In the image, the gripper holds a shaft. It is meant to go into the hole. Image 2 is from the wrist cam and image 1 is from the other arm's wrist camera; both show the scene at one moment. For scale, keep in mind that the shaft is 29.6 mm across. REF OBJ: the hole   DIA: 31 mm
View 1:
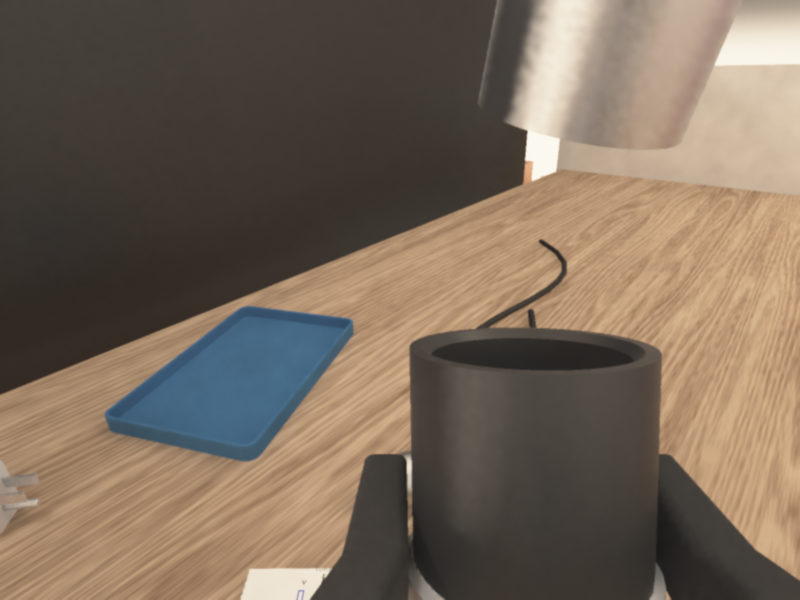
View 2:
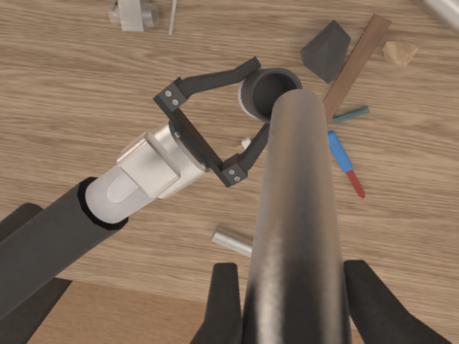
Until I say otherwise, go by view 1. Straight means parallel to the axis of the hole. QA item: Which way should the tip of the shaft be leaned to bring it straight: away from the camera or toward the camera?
The tip should be leaned 26.2° toward the camera.
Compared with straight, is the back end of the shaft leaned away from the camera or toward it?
Toward the camera
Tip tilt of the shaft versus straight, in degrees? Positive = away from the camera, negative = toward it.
+26.2°
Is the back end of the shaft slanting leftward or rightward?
It slants rightward.
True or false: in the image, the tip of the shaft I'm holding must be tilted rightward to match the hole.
True
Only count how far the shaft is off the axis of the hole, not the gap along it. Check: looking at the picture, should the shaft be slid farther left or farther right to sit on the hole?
Farther left
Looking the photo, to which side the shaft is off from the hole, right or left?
Right
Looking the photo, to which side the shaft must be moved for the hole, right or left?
Left
